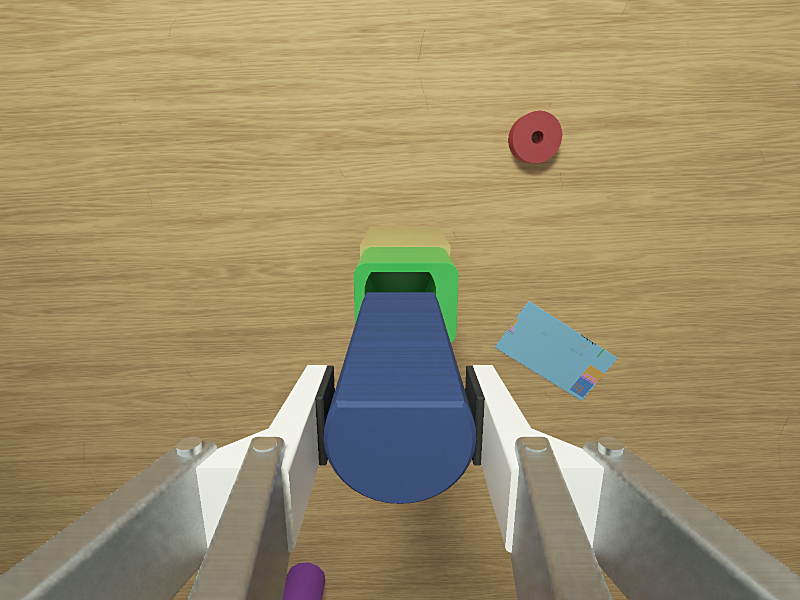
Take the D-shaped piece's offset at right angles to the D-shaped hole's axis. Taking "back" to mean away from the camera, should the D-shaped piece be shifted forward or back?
back
